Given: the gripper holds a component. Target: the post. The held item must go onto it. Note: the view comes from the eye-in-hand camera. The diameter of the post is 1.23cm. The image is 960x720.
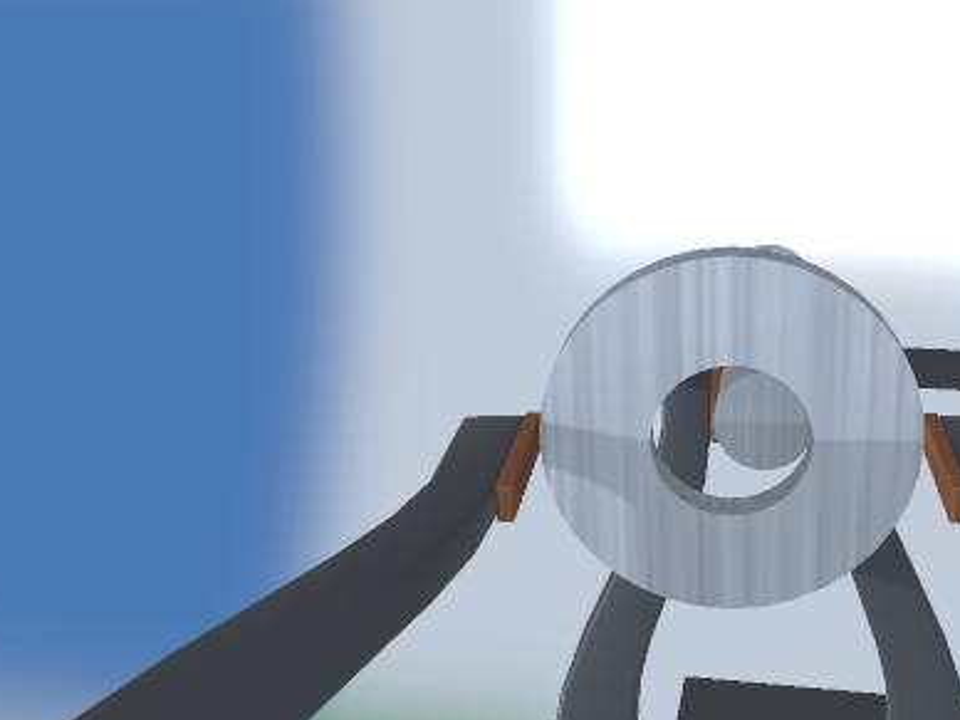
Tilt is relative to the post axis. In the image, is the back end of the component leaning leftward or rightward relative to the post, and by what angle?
Rightward, 3°

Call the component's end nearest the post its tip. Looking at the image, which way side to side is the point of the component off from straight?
Left

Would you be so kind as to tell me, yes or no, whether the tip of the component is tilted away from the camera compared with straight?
No

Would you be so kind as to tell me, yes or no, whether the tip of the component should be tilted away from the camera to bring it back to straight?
Yes

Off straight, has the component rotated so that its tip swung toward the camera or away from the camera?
Toward the camera

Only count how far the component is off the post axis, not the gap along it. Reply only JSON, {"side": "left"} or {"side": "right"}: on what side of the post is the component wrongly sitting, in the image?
{"side": "left"}

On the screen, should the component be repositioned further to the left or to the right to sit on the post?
It should be repositioned further to the right.
